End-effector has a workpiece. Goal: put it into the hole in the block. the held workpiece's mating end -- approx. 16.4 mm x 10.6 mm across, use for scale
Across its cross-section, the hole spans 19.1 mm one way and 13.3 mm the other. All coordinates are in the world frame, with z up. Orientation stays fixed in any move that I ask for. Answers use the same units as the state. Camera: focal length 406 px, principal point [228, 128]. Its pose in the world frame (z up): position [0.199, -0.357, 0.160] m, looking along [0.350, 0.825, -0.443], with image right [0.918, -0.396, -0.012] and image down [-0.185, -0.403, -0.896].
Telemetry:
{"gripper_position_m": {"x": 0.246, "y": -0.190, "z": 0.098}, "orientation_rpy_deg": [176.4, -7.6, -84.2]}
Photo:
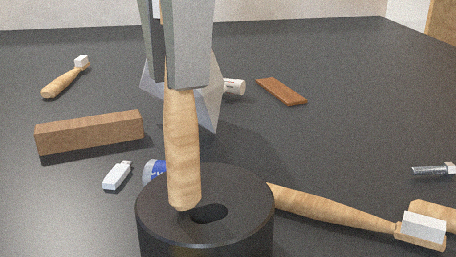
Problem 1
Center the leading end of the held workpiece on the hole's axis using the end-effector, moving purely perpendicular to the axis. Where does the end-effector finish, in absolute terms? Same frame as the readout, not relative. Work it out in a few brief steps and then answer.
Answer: Now at {"x": 0.246, "y": -0.190, "z": 0.098}
Move by {"x": 0.009, "y": -0.007, "z": 0.000}
x: 0.246 + 0.009 = 0.255
y: -0.190 - 0.007 = -0.197
z: 0.098 + 0.000 = 0.098
So: {"x": 0.255, "y": -0.197, "z": 0.098}
